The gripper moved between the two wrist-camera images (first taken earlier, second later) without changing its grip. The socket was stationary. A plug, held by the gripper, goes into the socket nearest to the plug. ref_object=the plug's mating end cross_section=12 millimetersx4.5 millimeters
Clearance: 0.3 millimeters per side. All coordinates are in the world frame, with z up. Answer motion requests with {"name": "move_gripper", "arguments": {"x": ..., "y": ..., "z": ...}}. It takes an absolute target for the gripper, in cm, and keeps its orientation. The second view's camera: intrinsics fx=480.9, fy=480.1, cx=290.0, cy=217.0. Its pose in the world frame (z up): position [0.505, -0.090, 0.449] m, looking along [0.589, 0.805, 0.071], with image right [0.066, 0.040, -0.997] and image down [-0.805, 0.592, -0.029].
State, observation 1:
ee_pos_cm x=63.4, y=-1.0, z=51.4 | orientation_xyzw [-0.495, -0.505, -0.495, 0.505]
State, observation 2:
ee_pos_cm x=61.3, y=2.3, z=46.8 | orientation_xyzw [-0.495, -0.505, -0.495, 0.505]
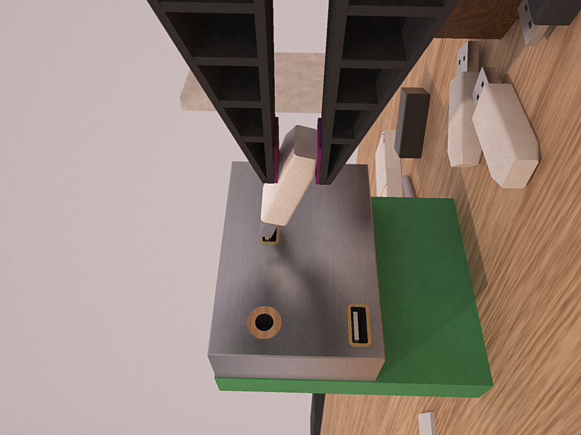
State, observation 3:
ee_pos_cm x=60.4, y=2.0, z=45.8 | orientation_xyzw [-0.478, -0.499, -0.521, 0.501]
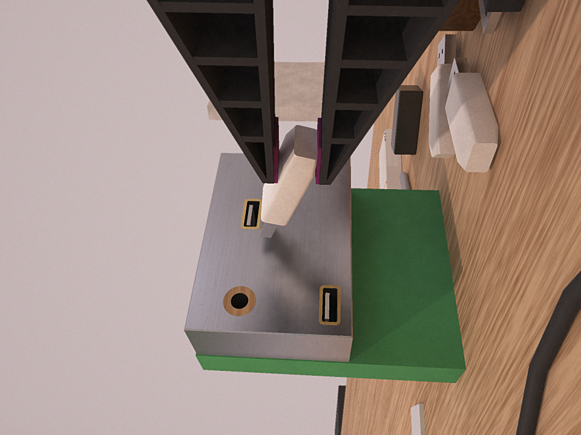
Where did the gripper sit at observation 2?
x=61.3, y=2.3, z=46.8
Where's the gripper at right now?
x=60.4, y=2.0, z=45.8
